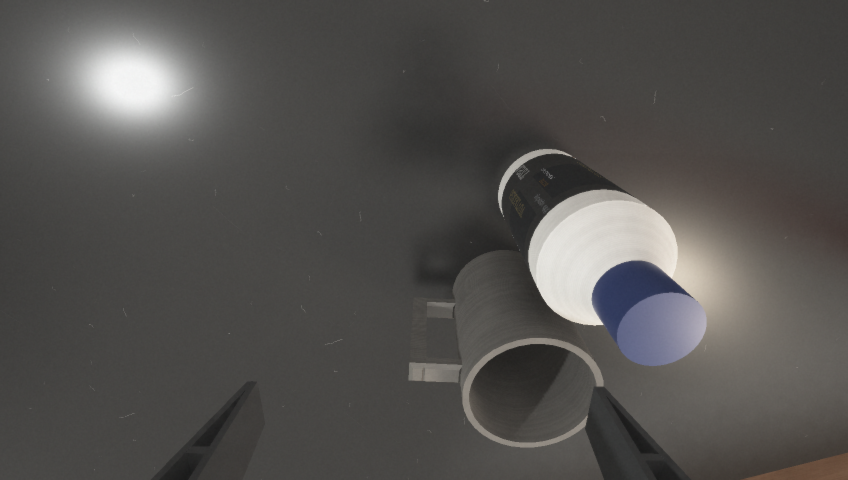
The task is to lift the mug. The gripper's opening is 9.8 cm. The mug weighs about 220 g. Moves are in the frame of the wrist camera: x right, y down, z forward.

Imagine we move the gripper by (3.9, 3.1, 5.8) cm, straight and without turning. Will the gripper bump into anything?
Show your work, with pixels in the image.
Path of the gripper's tip: (424, 405) to (515, 424)
Height above the table: 17.0 cm to 12.8 cm
Nothing is in the way.
Answer: No.

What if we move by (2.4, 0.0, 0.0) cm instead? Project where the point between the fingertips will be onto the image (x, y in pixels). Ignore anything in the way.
(504, 405)

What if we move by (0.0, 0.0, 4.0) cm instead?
(424, 366)

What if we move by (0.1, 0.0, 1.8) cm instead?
(427, 384)
